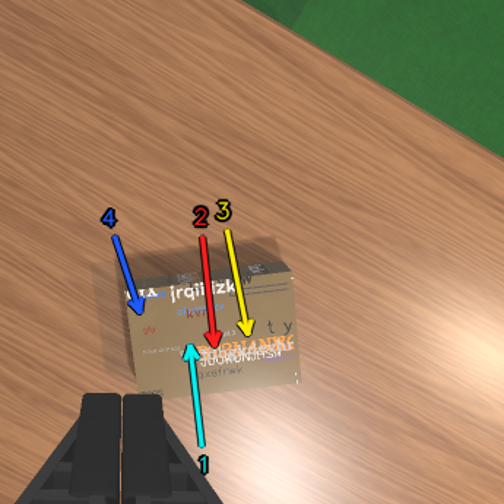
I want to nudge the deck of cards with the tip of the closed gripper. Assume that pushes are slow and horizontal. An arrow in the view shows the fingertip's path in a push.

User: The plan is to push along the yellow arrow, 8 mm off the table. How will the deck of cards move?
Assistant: It slides, and turns clockwise by about 30° (seen from above).
